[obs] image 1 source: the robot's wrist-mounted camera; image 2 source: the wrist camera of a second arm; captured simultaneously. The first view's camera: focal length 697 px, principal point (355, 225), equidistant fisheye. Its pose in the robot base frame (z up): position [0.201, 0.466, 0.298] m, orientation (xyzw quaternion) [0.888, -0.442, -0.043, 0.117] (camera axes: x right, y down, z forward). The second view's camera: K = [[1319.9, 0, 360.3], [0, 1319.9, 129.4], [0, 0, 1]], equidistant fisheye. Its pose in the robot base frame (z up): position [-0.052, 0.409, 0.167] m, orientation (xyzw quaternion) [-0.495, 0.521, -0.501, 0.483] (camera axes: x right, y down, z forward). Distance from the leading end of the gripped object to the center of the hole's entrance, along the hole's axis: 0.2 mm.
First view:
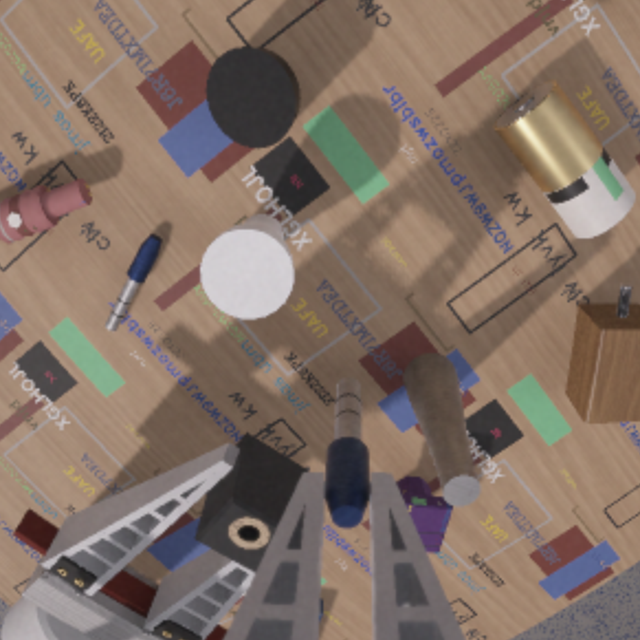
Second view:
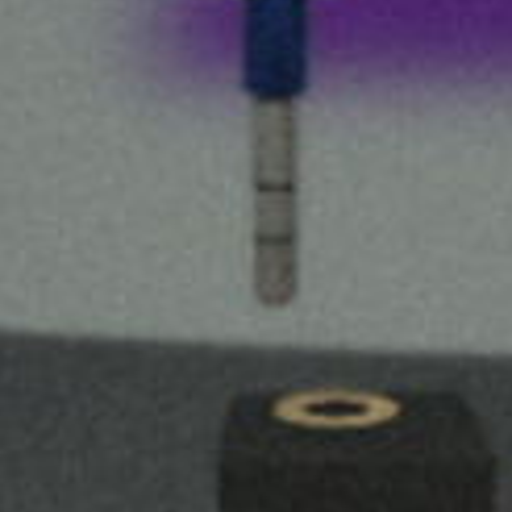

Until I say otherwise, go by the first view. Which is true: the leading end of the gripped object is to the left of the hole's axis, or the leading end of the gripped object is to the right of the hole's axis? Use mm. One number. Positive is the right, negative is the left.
+23.4

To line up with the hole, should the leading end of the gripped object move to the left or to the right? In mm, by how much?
left, 23.4 mm

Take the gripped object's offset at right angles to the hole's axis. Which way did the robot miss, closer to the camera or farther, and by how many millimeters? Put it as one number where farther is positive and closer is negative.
-54.2 mm

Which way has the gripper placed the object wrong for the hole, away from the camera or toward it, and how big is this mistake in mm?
Toward the camera, 54.2 mm.

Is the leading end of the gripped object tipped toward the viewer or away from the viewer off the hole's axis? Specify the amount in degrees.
toward, 2 degrees
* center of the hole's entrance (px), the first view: (249, 533)
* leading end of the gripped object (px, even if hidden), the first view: (348, 385)
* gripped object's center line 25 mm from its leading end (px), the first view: (348, 441)
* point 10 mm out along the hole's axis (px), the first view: (245, 555)
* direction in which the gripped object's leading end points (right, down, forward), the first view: [0.00, -0.30, 0.95]
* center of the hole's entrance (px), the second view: (335, 409)
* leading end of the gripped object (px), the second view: (275, 302)
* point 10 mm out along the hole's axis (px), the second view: (335, 311)
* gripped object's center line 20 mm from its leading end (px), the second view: (275, 163)
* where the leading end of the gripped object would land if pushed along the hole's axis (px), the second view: (275, 303)
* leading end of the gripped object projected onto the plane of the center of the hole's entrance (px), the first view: (348, 385)

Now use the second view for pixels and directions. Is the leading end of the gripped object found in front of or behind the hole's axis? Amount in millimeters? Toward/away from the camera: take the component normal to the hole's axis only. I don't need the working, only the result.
behind, 58.6 mm

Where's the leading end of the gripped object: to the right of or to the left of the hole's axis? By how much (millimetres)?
left, 7.0 mm

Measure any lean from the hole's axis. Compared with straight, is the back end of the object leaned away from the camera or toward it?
Toward the camera

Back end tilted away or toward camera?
toward
